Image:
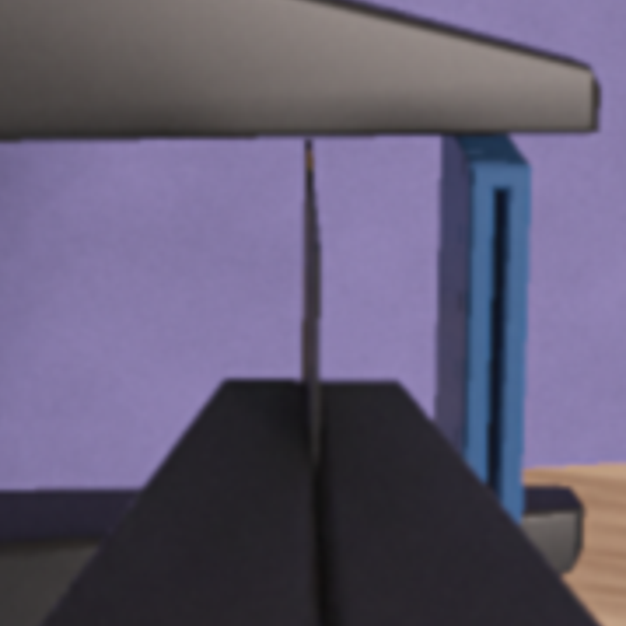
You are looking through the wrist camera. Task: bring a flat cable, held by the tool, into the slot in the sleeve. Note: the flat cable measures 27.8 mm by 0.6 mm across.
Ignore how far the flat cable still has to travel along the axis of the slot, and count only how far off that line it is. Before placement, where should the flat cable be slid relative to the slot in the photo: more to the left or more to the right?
It should be slid more to the right.
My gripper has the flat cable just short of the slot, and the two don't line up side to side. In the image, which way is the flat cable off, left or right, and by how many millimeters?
Left, 13.1 mm
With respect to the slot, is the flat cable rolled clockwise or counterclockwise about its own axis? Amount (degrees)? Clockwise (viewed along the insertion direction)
0°
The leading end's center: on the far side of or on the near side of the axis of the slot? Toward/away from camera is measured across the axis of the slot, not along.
near side
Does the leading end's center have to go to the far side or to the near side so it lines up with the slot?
far side
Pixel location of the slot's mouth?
(495, 371)
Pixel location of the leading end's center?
(305, 321)
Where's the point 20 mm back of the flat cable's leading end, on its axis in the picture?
(310, 411)
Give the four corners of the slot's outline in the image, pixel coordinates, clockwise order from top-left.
(493, 191), (507, 191), (497, 547), (483, 547)
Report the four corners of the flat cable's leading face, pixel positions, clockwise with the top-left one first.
(304, 147), (312, 147), (306, 490), (299, 490)
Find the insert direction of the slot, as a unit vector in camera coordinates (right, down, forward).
[-0.02, -0.13, 0.99]
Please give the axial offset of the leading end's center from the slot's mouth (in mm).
0.5
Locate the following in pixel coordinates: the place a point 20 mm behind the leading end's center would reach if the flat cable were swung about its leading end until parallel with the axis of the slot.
(310, 406)
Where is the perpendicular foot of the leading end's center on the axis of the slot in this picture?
(496, 373)
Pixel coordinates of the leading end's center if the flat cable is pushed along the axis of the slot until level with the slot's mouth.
(305, 319)
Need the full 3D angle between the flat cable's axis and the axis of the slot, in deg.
1
